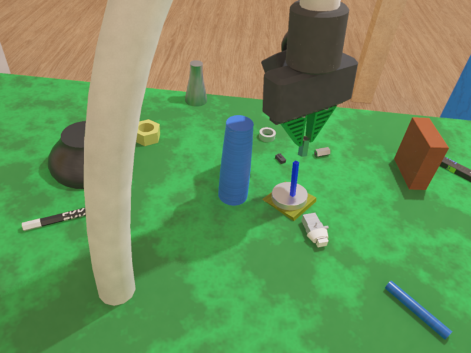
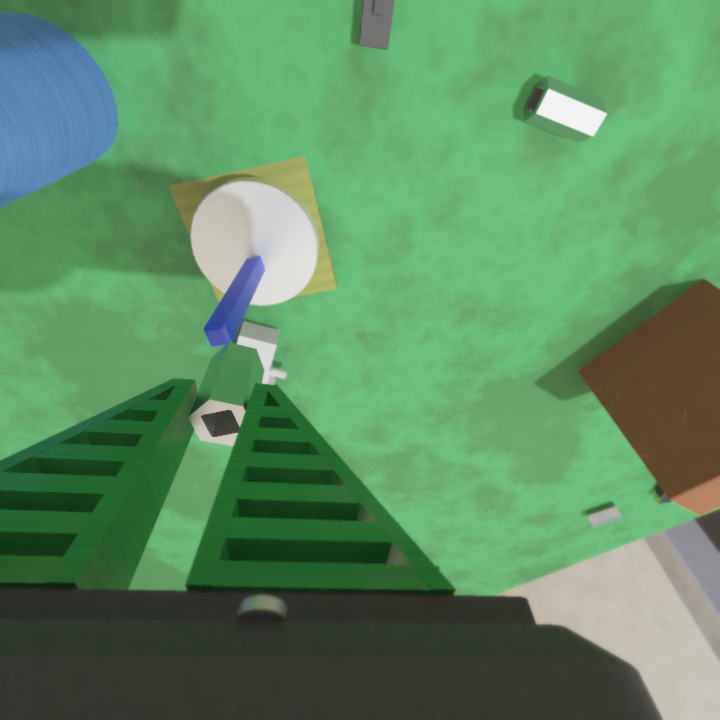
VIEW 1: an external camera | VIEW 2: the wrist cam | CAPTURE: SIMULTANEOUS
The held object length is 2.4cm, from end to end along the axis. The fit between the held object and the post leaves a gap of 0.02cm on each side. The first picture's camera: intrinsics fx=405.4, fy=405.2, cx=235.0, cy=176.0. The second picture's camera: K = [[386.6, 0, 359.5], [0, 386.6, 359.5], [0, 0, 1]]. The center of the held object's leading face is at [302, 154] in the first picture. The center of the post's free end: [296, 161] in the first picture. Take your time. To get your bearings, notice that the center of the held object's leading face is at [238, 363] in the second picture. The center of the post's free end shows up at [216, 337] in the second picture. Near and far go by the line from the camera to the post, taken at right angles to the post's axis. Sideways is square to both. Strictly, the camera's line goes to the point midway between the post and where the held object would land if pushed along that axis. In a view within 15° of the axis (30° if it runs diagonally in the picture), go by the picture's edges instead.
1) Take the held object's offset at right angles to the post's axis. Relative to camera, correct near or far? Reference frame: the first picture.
Near
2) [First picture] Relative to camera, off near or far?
Far
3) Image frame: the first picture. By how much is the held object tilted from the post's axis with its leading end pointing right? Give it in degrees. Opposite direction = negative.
-2.1
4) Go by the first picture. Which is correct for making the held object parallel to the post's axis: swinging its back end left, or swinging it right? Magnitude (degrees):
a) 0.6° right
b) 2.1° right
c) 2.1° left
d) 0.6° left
c
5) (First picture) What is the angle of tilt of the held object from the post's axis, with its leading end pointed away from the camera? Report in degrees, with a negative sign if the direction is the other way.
-3.5
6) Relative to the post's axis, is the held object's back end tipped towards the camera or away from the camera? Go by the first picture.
Away
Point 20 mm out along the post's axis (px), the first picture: [297, 149]
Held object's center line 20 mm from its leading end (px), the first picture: [304, 140]
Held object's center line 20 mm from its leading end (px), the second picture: [224, 413]
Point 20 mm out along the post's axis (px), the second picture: [194, 380]
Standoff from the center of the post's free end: 9.9 mm
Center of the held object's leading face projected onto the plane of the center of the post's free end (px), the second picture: [246, 343]
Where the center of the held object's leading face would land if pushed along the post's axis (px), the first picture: [301, 160]
